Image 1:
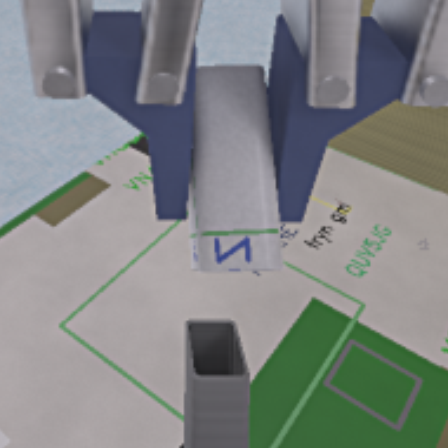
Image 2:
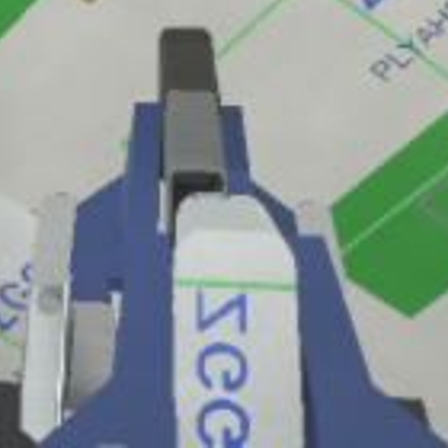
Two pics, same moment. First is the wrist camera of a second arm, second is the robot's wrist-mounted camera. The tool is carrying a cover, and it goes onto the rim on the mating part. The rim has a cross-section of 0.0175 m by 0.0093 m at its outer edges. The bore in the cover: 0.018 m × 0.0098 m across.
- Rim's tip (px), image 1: (215, 347)
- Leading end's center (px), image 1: (234, 269)
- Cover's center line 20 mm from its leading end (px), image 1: (225, 150)
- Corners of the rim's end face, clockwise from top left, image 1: (184, 319), (235, 319), (251, 380), (192, 380)
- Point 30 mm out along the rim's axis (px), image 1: (217, 176)
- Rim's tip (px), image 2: (196, 220)
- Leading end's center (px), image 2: (223, 282)
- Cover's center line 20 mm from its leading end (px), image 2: (230, 318)
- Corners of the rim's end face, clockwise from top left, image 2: (168, 164), (227, 166), (225, 277), (166, 274)
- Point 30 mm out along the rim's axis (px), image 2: (208, 374)
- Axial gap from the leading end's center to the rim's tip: 13.8 mm
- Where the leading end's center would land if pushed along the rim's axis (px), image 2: (216, 220)
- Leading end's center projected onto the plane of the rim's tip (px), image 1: (233, 347)

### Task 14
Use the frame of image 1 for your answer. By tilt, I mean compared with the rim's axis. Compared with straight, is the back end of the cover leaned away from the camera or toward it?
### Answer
Away from the camera

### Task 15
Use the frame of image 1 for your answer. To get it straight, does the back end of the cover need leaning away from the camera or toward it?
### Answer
Toward the camera

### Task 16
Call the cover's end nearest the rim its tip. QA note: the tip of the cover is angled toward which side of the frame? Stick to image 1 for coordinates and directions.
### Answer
Right

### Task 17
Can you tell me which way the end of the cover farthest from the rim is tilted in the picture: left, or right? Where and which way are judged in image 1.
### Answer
Left

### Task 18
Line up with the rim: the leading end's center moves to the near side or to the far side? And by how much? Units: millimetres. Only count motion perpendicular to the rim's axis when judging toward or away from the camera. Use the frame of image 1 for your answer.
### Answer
Near side, 0.5 mm
